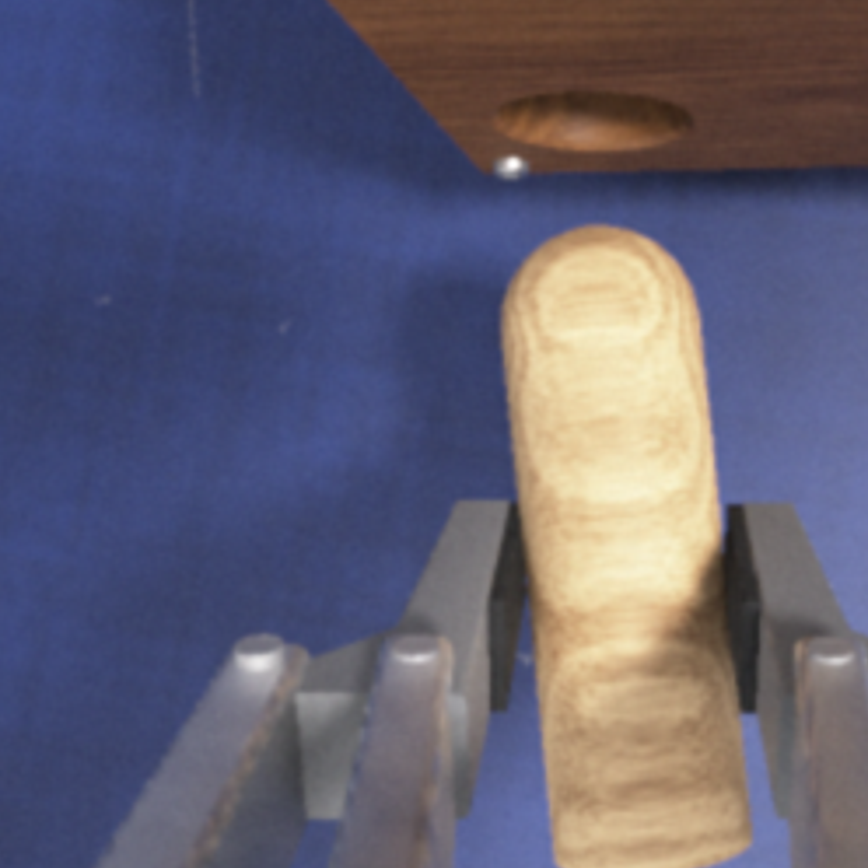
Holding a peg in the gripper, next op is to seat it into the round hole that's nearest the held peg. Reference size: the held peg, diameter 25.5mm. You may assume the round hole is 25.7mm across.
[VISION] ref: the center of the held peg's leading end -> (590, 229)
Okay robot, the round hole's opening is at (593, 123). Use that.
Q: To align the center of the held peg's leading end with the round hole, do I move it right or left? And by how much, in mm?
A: Right, 0.3 mm
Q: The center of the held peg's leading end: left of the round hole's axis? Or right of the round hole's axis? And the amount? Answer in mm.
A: Left, 0.3 mm
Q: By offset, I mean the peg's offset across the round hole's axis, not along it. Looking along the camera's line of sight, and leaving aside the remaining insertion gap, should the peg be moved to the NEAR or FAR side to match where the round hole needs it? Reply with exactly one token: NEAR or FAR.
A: FAR
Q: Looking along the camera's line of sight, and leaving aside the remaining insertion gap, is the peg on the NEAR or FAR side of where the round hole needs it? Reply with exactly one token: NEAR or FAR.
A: NEAR
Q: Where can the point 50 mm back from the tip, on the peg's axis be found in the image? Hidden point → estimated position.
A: (630, 615)
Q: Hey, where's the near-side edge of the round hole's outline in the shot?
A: (593, 93)
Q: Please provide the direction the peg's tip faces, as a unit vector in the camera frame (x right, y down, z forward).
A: [-0.10, -0.99, 0.02]
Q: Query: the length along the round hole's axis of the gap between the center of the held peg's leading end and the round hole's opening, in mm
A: 16.2 mm
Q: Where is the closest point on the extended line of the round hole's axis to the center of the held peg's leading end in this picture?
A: (592, 241)
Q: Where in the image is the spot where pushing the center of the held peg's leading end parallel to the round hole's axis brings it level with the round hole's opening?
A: (591, 105)
